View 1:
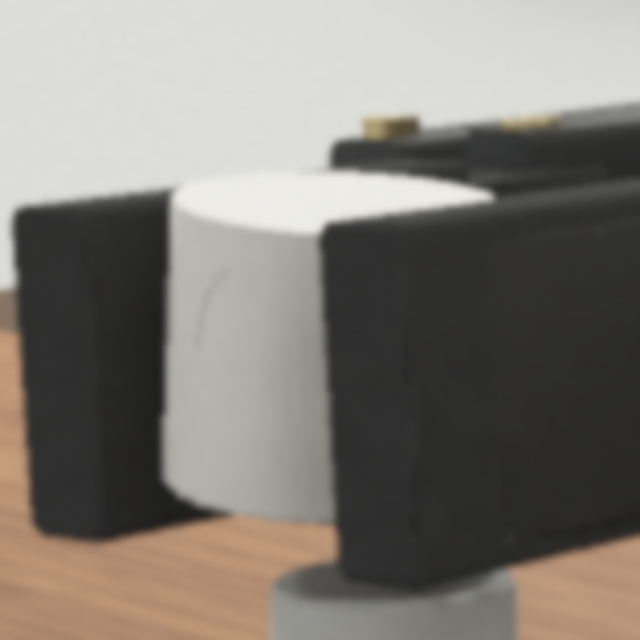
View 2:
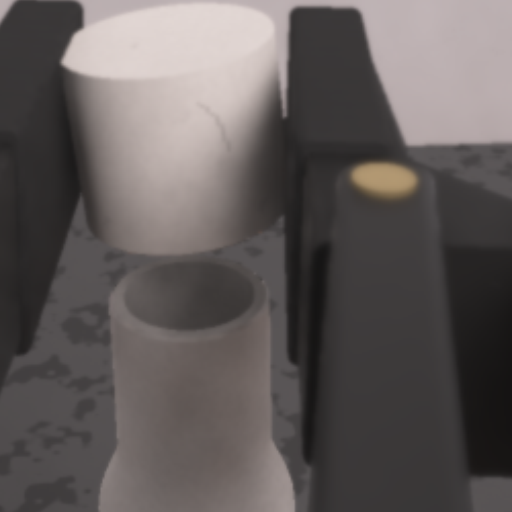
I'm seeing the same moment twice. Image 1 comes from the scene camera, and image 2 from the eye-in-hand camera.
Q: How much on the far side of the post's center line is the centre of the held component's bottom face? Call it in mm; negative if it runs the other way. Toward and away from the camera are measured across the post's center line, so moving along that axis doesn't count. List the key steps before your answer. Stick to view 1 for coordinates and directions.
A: View 1: lower end at (332, 482), post at (393, 578)
View 2: lower end at (189, 205), post at (189, 294)
Let g be the gap along the axis, d the offset away from view 1's camera, and s the offset to the right in view 1
s ≈ -3.8 mm
In view 1 it looks 6.3 mm out along the axis: 0.98 g + 0.22 d = 6.3
In view 2 it looks 0.3 mm across the axis (right is positive): 0.69 d - 0.73 s = 0.3
Solving: g = 7.2 mm, d = -3.6 mm
=> -3.6

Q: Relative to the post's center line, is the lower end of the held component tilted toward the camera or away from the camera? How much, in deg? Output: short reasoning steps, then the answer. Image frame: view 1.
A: Lower end at (332, 482)
10 mm back along its center line: (338, 330)
If it were straight, that would be at (327, 328)
The difference has a component of 1.6 px toward the camera
At about 2.35 px/mm, that's 1.6 / 2.35 = 0.7 mm
Its tail end leans asin(0.7 / 10) = 4° that way, so its lower end points away from the camera
=> 4 degrees away

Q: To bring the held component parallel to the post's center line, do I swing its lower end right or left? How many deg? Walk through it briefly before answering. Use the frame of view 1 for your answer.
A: Lower end at (332, 482)
10 mm back along its center line: (338, 330)
If it were straight, that would be at (327, 328)
The difference has a component of 10.3 px right
At about 15.77 px/mm, that's 10.3 / 15.77 = 0.7 mm
Its tail end leans asin(0.7 / 10) = 4° that way, so its lower end points left
=> 4 degrees right
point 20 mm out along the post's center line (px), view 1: (385, 277)
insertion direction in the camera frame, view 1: [0.01, 0.99, 0.15]
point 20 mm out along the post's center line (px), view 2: (182, 109)
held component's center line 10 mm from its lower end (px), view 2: (177, 115)
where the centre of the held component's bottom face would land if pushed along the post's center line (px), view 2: (191, 267)
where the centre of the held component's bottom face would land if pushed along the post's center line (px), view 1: (335, 592)
